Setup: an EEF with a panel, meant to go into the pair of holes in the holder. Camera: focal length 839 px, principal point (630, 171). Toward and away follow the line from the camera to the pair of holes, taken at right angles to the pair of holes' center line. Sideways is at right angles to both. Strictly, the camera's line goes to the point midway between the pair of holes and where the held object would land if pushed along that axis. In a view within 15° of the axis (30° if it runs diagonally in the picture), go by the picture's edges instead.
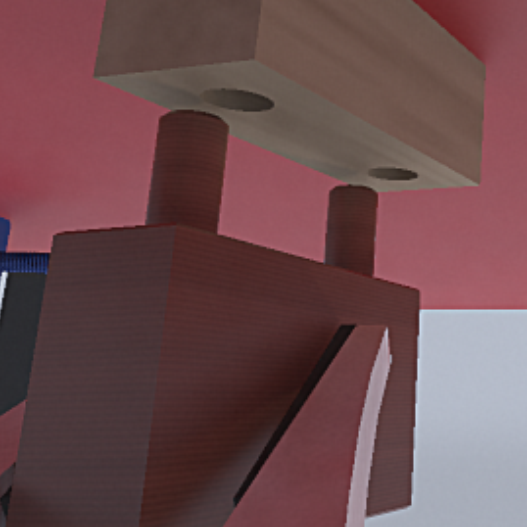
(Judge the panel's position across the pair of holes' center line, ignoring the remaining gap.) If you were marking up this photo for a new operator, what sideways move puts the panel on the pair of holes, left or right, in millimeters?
Right, 4.5 mm
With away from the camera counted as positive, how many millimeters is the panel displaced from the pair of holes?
3.1 mm
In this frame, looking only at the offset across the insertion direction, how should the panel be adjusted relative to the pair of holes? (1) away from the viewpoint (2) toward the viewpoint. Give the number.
2
